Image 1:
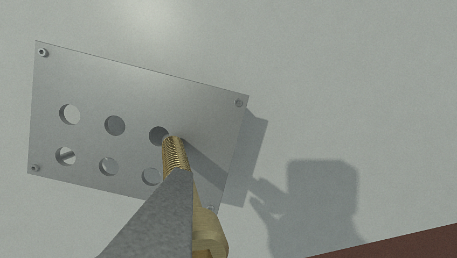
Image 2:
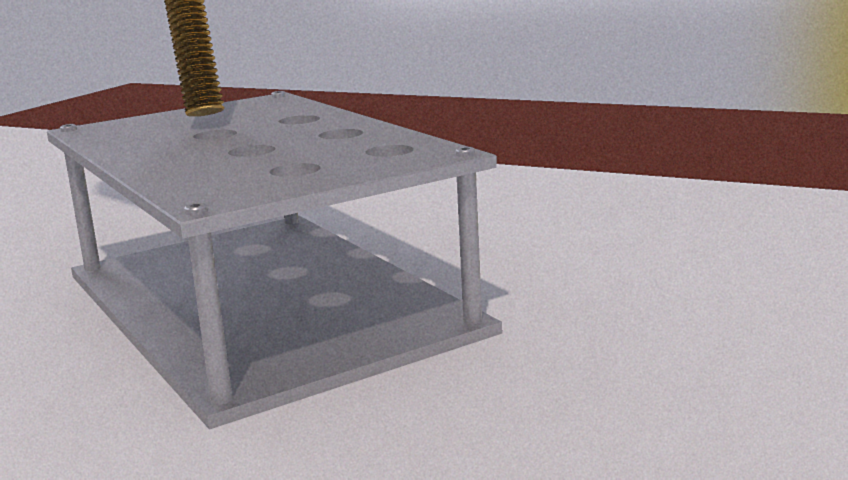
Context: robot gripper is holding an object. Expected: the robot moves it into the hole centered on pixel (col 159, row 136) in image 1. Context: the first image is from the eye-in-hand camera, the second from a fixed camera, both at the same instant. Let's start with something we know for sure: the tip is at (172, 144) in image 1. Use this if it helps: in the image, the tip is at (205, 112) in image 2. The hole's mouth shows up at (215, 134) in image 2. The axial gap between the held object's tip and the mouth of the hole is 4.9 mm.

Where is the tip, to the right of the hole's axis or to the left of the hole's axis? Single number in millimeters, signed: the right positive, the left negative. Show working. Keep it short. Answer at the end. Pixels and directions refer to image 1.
Tip at (172, 144), hole at (159, 136)
Gap along the axis ≈ 4.9 mm
Pushed straight in, it lands at (174, 142)
Its miss has a component of 15.2 px to the right
Scale that way ≈ 1.65 px/mm
Offset = 15.2 / 1.65 = 9.2 mm
Final answer: 9.2

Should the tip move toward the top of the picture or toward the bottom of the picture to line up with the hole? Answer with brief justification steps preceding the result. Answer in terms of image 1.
Tip at (172, 144), hole at (159, 136)
Gap along the axis ≈ 4.9 mm
Pushed straight in, it lands at (174, 142)
Its miss has a component of 6.0 px toward the bottom of the picture
Scale that way ≈ 1.61 px/mm
Offset = 6.0 / 1.61 = 3.7 mm
Final answer: Up

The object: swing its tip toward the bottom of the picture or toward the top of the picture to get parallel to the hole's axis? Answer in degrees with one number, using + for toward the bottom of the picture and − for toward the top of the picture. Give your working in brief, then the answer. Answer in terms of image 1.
Tip at (172, 144)
20 mm back along its center line: (175, 160)
If it were straight, that would be at (160, 155)
The difference has a component of 5.9 px toward the bottom of the picture
At about 1.97 px/mm, that's 5.9 / 1.97 = 3.0 mm
Its rear end leans asin(3.0 / 20) = 9° that way, so its tip points toward the top of the picture
Final answer: 9

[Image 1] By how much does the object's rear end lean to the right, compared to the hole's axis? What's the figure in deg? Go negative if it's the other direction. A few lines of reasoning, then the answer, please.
Tip at (172, 144)
20 mm back along its center line: (175, 160)
If it were straight, that would be at (160, 155)
The difference has a component of 13.8 px to the right
At about 2.07 px/mm, that's 13.8 / 2.07 = 6.7 mm
Its rear end leans asin(6.7 / 20) = 20° that way, so its tip points to the left
Final answer: 20
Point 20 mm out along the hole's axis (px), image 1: (144, 145)
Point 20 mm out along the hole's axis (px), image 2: (206, 65)
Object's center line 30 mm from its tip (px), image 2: (186, 13)
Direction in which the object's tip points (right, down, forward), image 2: [0.19, 0.98, -0.03]
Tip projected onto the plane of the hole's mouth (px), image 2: (207, 128)
